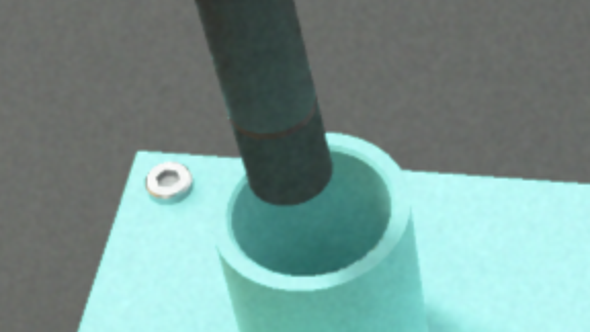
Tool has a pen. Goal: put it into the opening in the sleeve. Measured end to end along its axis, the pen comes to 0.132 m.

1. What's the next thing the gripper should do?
It's lined up and straight, so slide it straight in.
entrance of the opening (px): (311, 209)
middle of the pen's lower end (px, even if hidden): (291, 177)
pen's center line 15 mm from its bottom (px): (268, 87)
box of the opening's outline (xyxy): [230, 147, 391, 274]
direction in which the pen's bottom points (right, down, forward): [-0.03, 0.64, 0.77]
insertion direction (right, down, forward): [-0.06, 0.65, 0.75]
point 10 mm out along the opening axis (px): (299, 150)
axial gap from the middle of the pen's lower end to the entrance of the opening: 4.4 mm
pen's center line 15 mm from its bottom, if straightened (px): (272, 85)
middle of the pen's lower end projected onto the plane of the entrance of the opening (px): (297, 203)
